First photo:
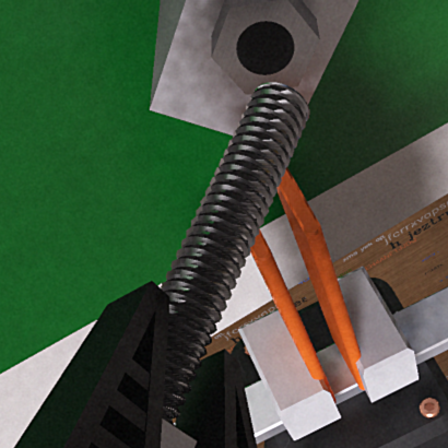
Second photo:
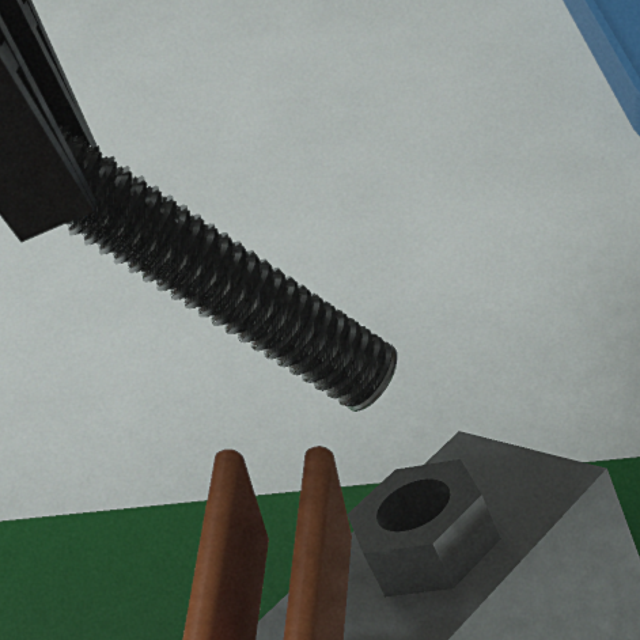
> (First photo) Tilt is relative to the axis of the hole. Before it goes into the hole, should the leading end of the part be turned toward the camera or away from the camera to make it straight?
away
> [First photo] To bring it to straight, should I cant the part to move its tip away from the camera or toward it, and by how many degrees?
Tip away from the camera, 16°
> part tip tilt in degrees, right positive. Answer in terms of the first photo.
24
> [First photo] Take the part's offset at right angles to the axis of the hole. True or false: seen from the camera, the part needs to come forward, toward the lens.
False
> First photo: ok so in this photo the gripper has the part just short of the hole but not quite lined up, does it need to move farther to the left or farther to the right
farther to the left
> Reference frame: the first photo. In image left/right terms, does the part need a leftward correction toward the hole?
Yes
